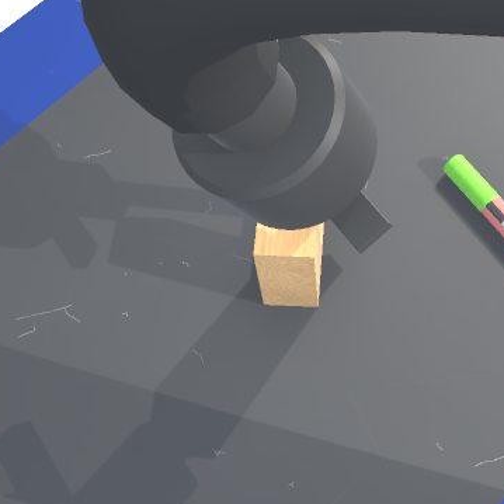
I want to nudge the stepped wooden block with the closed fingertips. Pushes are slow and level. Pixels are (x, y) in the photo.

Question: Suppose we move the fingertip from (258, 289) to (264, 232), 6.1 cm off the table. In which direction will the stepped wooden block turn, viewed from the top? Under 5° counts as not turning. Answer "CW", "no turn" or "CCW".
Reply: CW
